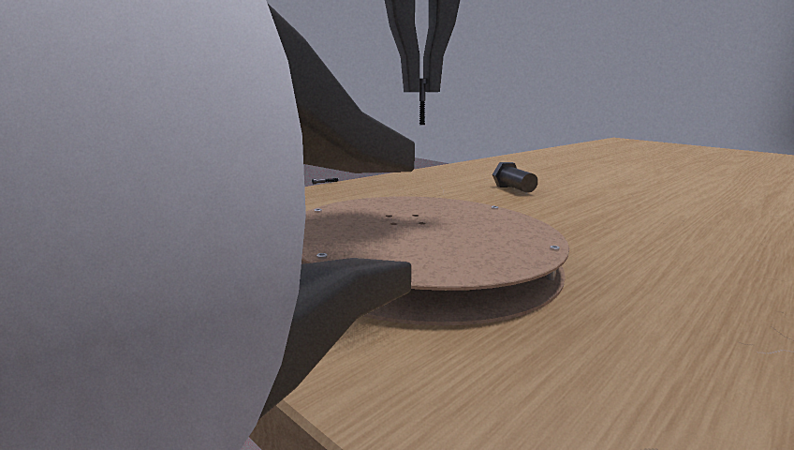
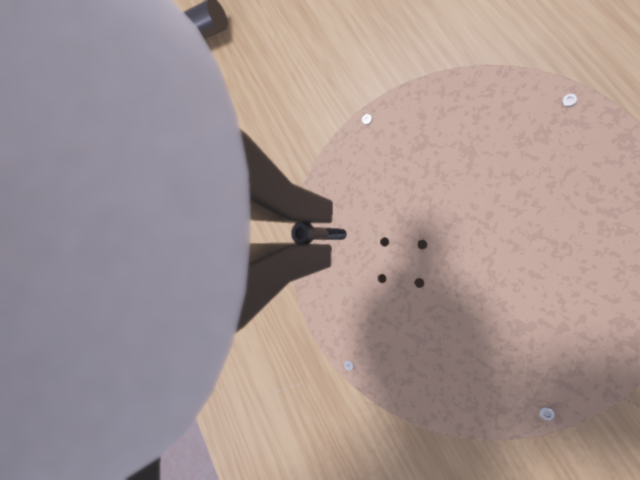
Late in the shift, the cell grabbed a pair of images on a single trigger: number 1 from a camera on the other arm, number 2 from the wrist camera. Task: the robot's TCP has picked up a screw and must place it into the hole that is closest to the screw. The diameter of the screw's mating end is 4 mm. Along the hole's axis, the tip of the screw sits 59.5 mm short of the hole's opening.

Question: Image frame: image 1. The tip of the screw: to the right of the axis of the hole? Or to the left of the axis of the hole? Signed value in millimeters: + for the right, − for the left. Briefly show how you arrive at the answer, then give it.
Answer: Leading end at [422, 124], hole at [415, 215]
Gap along the axis ≈ 59.5 mm
Pushed straight in, it lands at [417, 216]
Its miss has a component of 2.2 px to the right
Scale that way ≈ 1.5 px/mm
Offset = 2.2 / 1.5 = 1.5 mm
=> +1.5
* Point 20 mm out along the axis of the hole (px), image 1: [416, 186]
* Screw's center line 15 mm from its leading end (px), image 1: [422, 100]
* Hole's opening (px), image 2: [384, 241]
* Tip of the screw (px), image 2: [341, 234]
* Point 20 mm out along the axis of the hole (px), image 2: [371, 240]
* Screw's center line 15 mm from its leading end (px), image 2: [321, 233]
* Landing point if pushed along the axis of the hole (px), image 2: [389, 240]
